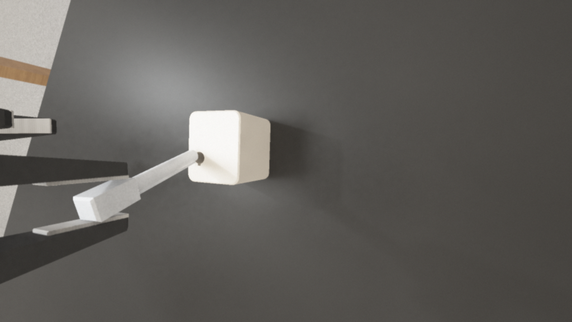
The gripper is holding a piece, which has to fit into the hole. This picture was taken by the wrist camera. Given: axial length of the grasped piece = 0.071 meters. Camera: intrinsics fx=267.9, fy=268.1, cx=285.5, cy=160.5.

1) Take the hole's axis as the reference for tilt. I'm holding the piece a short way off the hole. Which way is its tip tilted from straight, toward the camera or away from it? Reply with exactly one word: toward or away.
away

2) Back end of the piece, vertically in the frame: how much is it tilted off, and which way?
17°, down

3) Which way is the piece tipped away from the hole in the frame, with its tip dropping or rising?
rising

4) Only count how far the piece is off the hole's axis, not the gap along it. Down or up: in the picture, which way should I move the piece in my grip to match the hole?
down

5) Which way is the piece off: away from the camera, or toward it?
away

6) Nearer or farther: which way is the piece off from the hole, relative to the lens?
Farther
